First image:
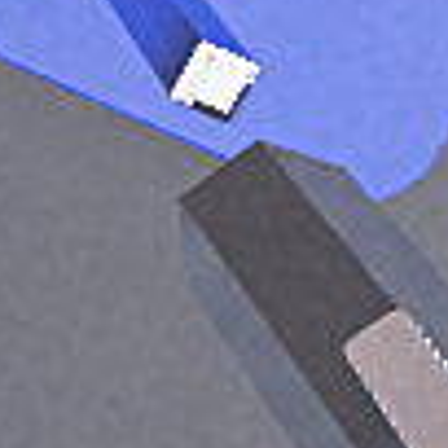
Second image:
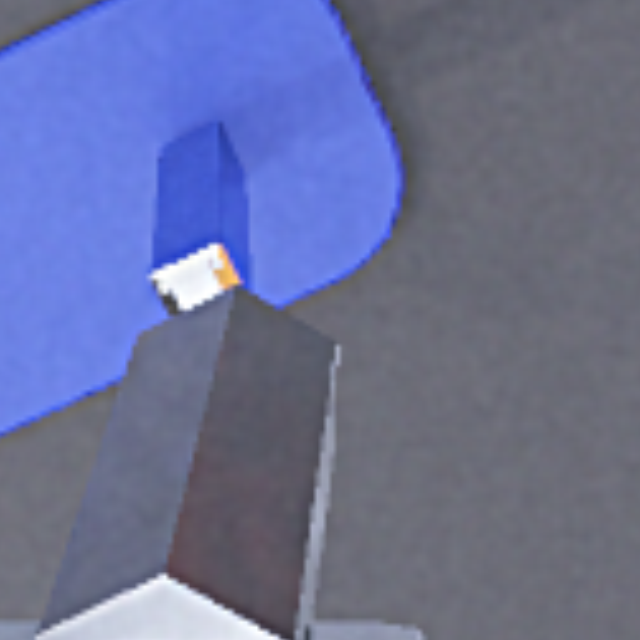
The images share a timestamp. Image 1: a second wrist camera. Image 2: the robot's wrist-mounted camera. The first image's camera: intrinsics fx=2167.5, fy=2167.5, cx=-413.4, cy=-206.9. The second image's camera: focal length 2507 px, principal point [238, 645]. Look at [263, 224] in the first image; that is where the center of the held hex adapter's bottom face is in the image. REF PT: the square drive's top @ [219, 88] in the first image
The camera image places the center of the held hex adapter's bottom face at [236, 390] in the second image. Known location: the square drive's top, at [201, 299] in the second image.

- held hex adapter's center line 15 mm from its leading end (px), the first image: [339, 322]
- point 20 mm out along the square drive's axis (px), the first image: [283, 177]
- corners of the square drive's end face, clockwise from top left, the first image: [208, 54], [257, 76], [230, 123], [181, 101]
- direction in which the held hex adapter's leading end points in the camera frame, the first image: [-0.07, -0.29, 0.95]
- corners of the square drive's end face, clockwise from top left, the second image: [157, 285], [216, 257], [244, 314], [186, 340]
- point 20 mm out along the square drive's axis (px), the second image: [200, 390]
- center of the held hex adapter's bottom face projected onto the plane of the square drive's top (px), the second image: [233, 259]
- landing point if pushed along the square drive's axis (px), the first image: [174, 90]

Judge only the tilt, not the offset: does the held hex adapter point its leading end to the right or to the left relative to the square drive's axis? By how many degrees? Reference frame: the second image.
right, 6°

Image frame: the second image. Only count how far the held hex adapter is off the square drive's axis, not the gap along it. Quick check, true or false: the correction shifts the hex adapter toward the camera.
False

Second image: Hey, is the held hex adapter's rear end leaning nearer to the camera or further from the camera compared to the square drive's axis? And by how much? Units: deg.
further, 2°

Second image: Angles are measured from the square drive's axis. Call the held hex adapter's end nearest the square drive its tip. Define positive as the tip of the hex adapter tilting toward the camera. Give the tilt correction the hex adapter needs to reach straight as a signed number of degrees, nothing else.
-2

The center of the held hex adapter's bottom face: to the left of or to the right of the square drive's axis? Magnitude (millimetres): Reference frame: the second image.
right, 2.6 mm

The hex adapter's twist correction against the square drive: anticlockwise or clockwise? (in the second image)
The twist correction is anticlockwise.

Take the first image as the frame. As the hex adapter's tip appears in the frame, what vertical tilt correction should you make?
Tip tilted down

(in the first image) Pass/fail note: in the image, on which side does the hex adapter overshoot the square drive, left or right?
Left
